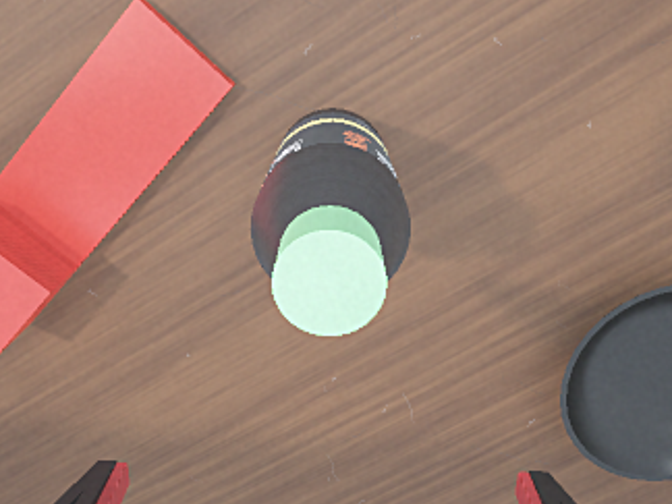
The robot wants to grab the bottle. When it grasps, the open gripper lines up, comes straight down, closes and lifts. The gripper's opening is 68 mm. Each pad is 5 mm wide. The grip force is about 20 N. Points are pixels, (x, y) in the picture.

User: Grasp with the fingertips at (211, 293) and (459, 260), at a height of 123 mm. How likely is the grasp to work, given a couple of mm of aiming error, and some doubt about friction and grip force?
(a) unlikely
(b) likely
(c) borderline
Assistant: b
